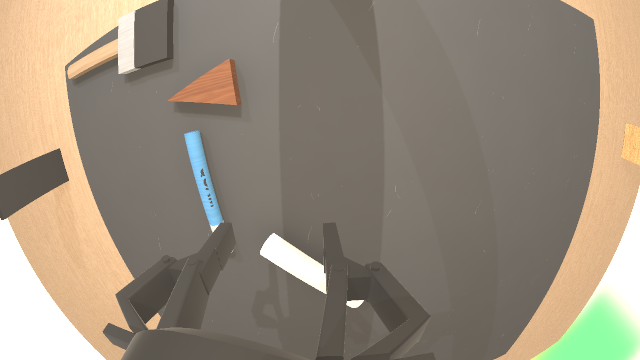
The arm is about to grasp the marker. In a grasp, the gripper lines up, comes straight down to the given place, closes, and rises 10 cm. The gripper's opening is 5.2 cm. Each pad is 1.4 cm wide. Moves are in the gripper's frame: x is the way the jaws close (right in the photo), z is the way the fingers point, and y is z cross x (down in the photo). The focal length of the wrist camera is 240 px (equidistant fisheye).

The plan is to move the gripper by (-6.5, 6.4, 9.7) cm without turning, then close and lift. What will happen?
A finger hits the marker on the way in.

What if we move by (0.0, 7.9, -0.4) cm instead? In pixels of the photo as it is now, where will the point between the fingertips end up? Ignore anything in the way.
(289, 321)

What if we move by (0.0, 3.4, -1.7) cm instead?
(279, 296)

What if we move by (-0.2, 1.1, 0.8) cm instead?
(277, 242)

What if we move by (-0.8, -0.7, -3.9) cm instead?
(243, 270)

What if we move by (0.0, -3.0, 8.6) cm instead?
(290, 146)

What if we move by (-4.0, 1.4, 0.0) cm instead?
(217, 250)

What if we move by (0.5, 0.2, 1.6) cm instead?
(288, 222)

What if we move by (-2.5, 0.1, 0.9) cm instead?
(240, 227)
